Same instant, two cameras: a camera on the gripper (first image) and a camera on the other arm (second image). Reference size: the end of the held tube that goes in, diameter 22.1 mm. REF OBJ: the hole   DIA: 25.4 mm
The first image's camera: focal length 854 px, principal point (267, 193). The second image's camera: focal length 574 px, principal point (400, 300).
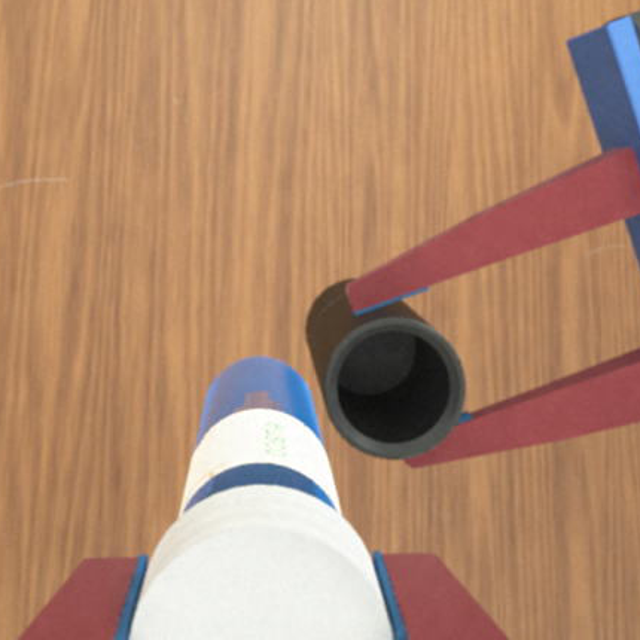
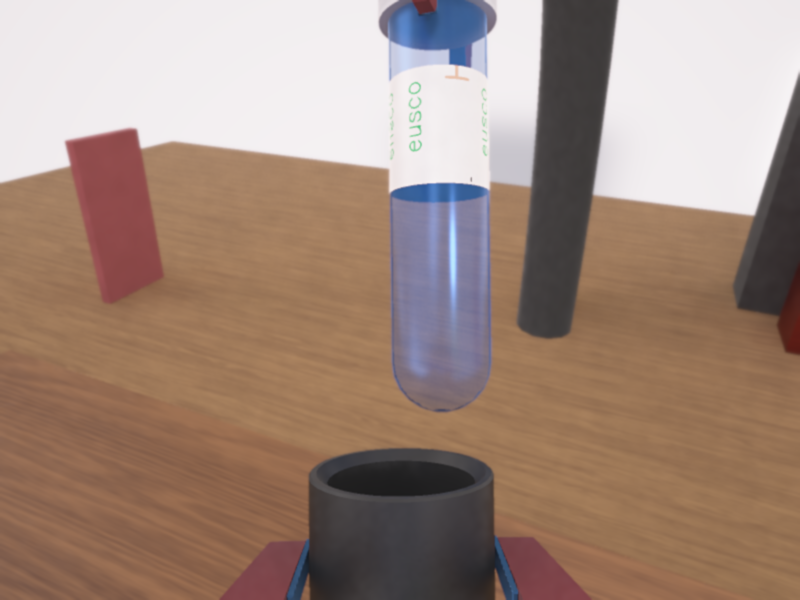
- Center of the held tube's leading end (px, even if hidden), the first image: (258, 397)
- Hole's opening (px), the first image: (394, 389)
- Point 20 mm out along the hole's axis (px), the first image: (411, 415)
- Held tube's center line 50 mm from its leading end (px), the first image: (259, 482)
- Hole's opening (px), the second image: (401, 469)
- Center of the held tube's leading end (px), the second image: (441, 410)
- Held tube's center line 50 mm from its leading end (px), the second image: (439, 186)
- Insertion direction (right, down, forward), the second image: [0.01, 1.00, -0.02]
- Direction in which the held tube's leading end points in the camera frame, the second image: [0.01, 1.00, -0.02]
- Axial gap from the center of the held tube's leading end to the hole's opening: 0.49 cm
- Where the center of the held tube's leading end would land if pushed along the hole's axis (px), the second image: (442, 433)
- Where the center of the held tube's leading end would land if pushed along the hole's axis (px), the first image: (258, 391)
